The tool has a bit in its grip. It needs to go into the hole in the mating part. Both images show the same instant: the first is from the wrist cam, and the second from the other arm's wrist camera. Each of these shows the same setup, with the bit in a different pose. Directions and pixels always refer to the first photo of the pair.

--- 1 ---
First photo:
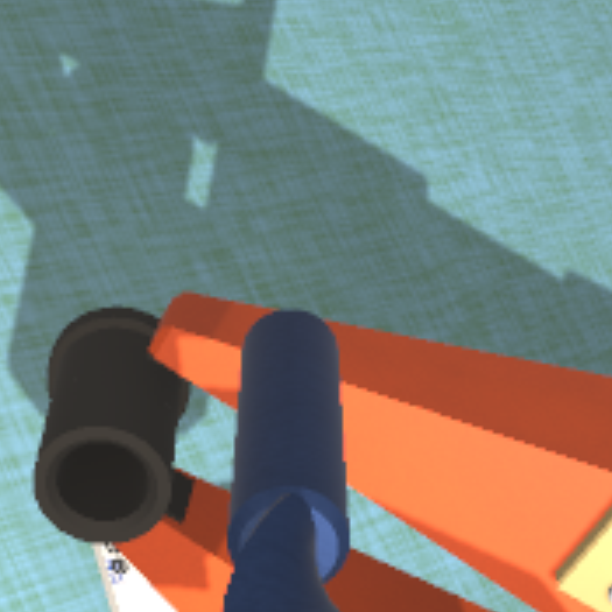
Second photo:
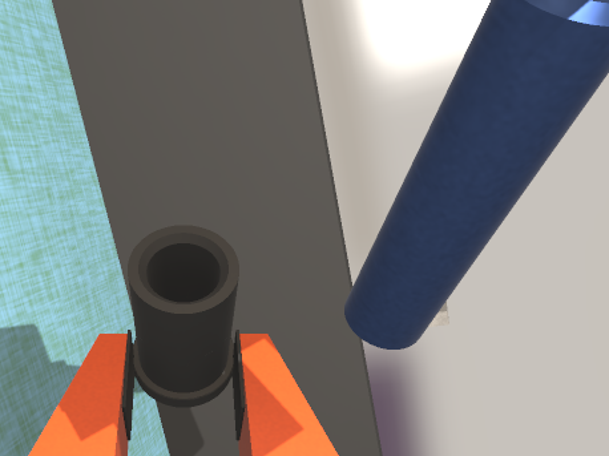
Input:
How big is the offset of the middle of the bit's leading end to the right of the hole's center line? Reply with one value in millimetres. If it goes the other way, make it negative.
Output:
23.2
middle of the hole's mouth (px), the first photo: (101, 487)

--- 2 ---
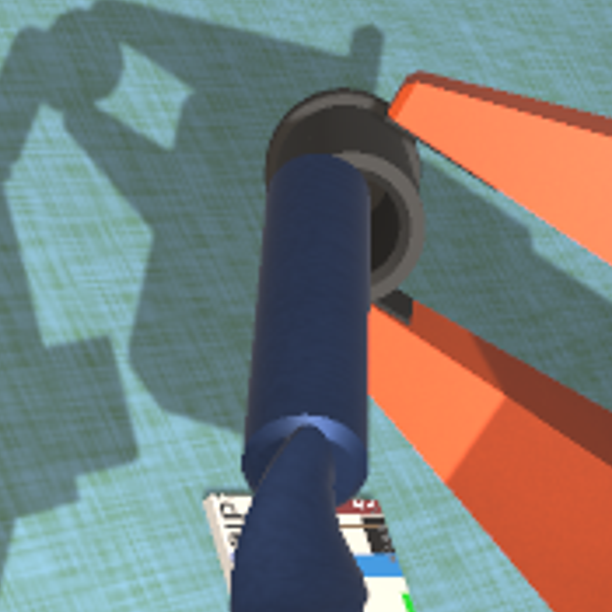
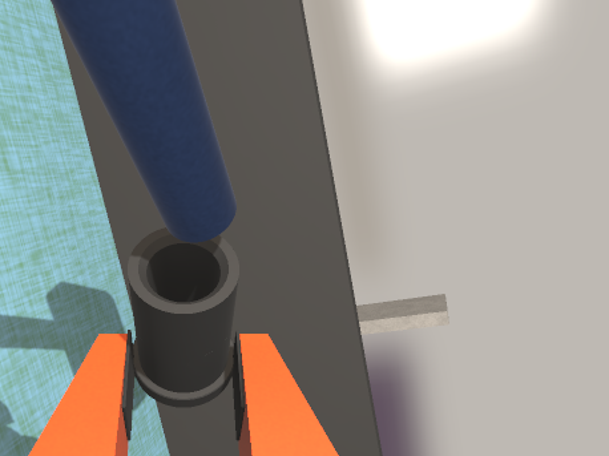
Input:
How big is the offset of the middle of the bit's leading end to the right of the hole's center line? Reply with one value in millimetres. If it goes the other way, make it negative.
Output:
-4.0
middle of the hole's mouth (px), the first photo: (348, 230)

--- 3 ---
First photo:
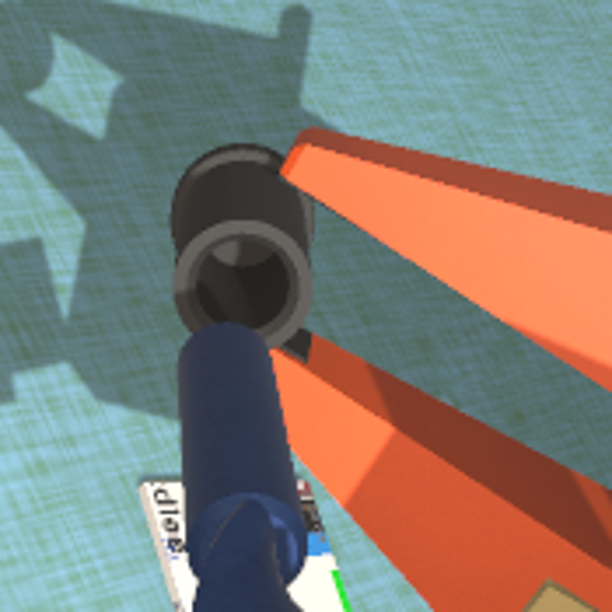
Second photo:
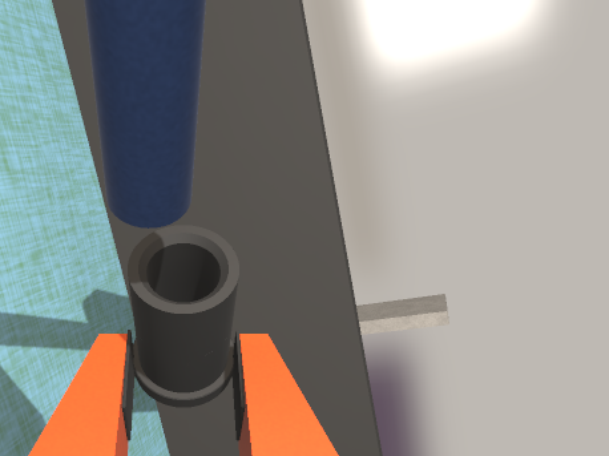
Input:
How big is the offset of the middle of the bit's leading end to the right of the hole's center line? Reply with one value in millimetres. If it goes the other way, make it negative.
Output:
-2.3
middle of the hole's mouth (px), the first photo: (242, 289)
